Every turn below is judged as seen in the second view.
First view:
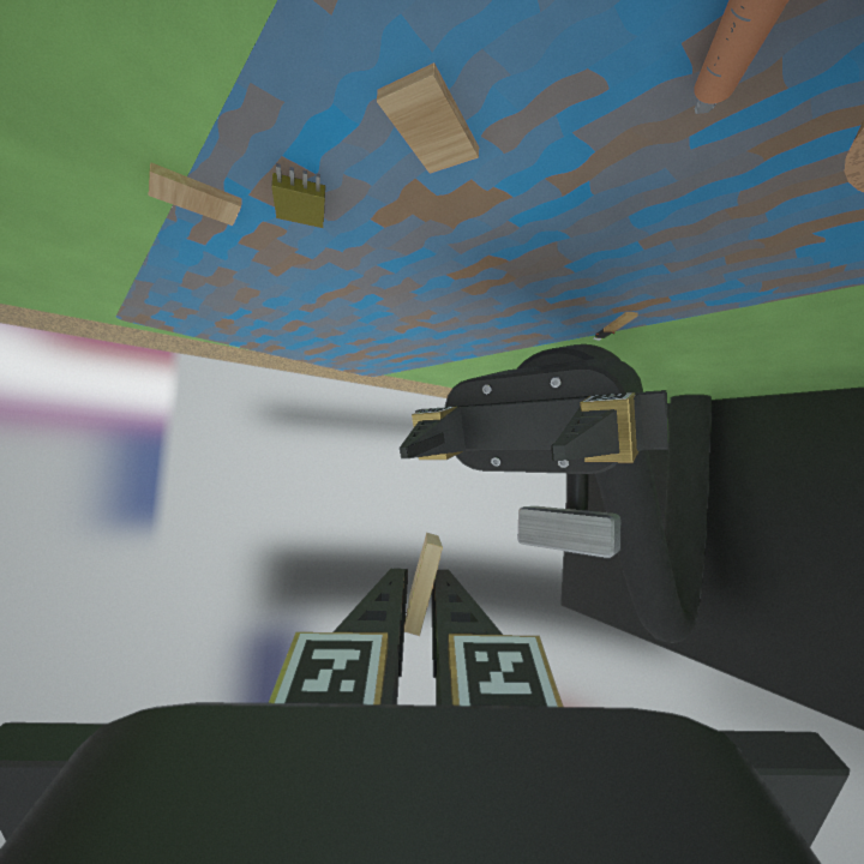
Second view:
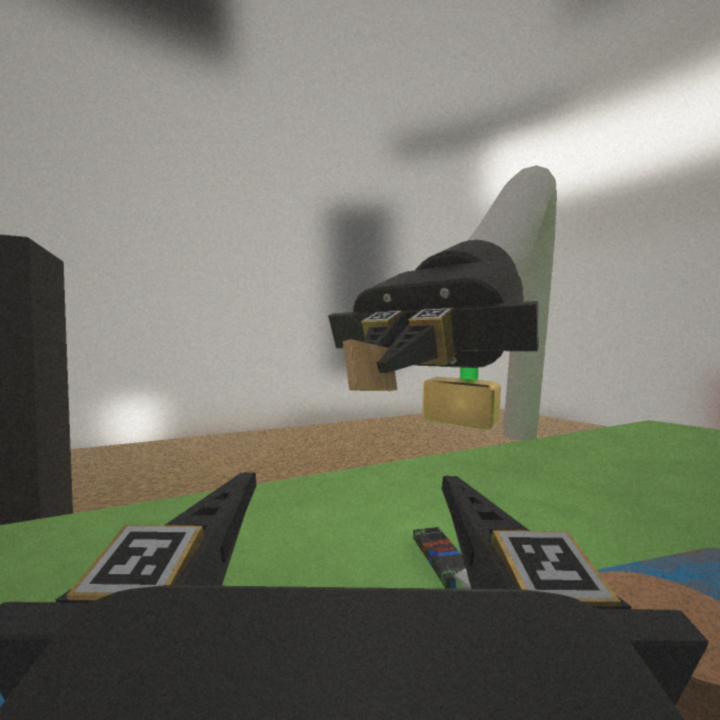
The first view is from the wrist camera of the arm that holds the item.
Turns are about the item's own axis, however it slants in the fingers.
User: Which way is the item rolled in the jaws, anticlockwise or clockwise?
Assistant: anticlockwise

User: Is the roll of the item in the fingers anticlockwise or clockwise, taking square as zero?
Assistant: anticlockwise
